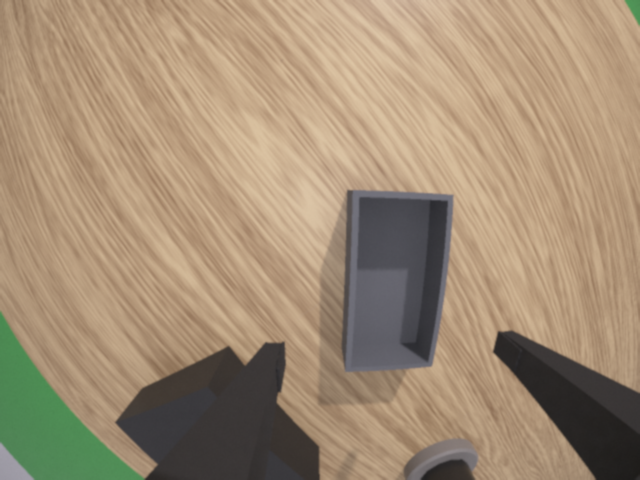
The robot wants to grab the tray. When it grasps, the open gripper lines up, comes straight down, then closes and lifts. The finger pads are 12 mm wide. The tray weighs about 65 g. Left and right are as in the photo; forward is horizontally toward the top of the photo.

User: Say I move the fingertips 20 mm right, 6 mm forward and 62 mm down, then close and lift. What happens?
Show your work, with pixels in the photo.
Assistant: Open fingertips: (328, 290) and (474, 287)
Their height above the table: 42 mm
Way in: clear.
Between the pads: nothing. They close 6 mm short of it.
Answer: The fingers miss it, and close on air.

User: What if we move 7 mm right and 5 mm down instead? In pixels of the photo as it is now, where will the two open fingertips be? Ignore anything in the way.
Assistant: (302, 347) and (500, 335)
